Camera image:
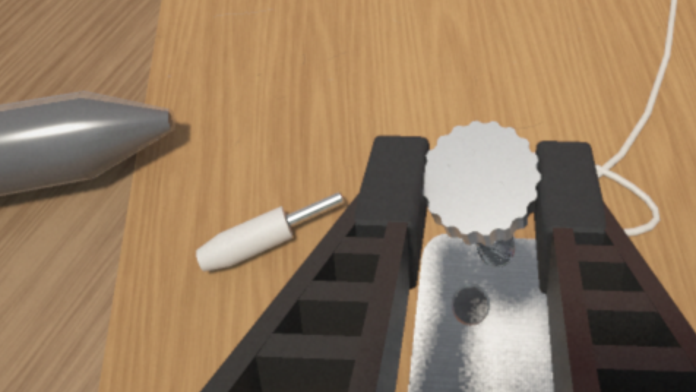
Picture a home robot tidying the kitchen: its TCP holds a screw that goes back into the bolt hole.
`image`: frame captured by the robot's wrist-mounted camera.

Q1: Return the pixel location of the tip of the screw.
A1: (496, 248)

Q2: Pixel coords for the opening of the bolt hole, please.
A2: (470, 304)

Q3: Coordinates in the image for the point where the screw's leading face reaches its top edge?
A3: (496, 229)

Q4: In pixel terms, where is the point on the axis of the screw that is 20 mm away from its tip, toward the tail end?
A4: (488, 214)

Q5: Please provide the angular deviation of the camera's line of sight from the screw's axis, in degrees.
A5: 17

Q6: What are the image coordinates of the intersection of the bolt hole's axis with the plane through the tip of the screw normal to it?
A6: (477, 257)

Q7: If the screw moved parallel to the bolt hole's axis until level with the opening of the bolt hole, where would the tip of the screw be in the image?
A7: (485, 297)

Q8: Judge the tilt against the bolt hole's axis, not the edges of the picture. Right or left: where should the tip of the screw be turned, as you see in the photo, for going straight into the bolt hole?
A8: left

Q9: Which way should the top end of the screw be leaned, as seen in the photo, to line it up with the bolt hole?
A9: Right

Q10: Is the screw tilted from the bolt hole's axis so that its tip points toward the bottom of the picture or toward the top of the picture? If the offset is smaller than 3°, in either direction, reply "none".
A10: none

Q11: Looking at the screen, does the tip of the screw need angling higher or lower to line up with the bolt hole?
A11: Higher

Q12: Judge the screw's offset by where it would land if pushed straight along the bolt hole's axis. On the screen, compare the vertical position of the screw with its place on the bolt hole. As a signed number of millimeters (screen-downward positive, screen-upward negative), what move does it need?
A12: +2 mm

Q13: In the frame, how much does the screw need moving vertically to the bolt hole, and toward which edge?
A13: 2 mm, toward the bottom edge

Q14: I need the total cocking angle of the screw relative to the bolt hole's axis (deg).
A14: 8
